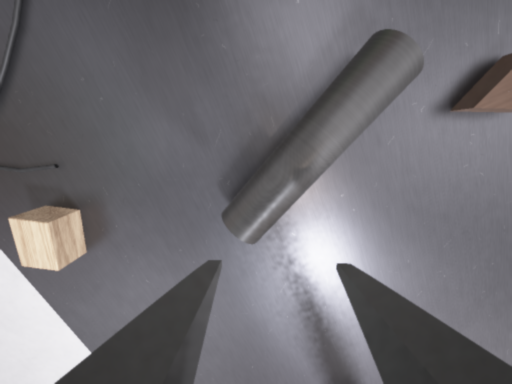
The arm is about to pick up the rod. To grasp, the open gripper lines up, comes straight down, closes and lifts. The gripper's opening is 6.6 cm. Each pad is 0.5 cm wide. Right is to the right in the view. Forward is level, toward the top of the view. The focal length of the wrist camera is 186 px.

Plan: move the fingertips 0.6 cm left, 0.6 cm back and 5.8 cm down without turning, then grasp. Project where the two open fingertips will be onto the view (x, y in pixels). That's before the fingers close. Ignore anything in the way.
(229, 226) and (304, 227)

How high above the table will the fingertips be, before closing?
2.2 cm

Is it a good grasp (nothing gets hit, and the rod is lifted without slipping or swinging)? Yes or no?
No

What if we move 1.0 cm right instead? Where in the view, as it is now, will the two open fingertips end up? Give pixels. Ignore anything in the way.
(238, 263) and (353, 266)

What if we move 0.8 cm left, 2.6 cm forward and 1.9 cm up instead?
(190, 240) and (340, 244)

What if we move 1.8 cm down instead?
(227, 245) and (325, 247)

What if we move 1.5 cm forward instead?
(220, 240) and (339, 242)
